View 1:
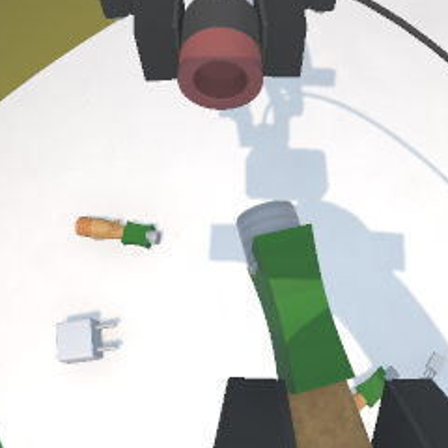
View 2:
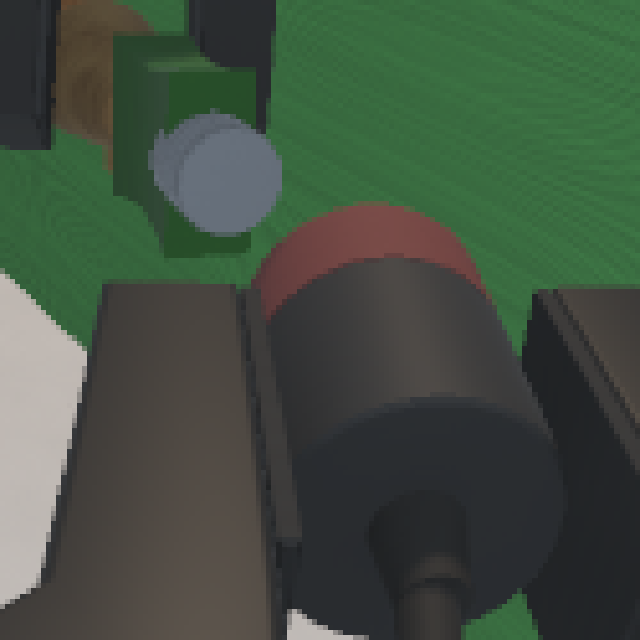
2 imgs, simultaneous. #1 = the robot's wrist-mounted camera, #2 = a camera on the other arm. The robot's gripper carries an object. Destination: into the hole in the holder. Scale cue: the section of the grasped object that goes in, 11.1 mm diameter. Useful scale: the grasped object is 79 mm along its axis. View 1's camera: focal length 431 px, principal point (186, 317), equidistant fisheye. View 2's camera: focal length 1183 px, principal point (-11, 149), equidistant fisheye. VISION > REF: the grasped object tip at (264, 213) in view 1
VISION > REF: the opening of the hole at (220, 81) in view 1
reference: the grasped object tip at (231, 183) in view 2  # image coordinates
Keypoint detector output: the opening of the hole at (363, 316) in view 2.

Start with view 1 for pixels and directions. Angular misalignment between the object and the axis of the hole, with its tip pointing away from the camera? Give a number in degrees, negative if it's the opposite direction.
-8.6
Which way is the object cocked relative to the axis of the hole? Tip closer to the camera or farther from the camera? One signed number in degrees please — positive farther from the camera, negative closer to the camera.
-8.6
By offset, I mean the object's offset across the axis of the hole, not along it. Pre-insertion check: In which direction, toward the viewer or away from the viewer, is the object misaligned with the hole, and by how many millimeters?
Away from the viewer, 3.6 mm
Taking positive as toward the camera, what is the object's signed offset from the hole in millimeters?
-3.6 mm
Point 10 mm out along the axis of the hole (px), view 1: (220, 114)
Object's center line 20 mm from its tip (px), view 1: (296, 321)
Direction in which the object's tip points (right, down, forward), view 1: [-0.23, -0.96, 0.16]
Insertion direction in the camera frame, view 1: [0.05, -0.96, 0.28]
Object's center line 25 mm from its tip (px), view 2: (163, 125)
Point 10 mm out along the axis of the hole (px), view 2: (346, 254)
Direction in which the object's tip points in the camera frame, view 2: [0.13, 0.24, -0.96]
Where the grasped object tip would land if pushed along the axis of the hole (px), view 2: (249, 353)
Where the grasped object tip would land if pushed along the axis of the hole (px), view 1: (259, 93)
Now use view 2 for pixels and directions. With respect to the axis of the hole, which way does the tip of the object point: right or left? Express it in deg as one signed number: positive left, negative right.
-17.1
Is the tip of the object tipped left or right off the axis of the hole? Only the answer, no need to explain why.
Right
